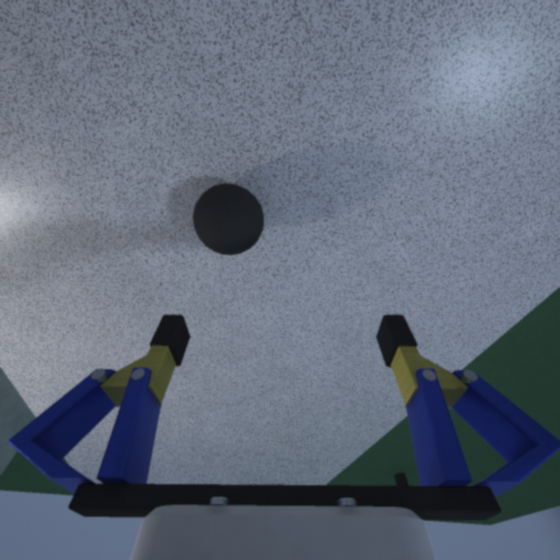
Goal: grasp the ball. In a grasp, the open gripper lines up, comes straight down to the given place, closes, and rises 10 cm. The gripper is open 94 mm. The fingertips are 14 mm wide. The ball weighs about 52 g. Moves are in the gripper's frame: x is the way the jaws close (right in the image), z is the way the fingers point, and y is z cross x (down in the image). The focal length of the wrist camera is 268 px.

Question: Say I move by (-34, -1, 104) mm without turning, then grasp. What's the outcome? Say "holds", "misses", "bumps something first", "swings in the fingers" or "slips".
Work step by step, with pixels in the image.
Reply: Open fingertips: (180, 226) and (299, 226)
Their height above the table: 30 mm
Way in: clear.
The fingers overlap it by 25 mm from their tips.
Width at the pads: 54 mm
Once gripped, the pads press on it about 10° from head-on.
Weight: about 52 g
Center of mass: (229, 220), 4 mm horizontally from the middle of where it's gripped
The pads can hold that.
Answer: holds

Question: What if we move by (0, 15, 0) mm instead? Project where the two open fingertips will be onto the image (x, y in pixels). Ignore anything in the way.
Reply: (193, 344) and (372, 345)

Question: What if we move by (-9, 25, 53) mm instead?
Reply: (202, 293) and (336, 293)
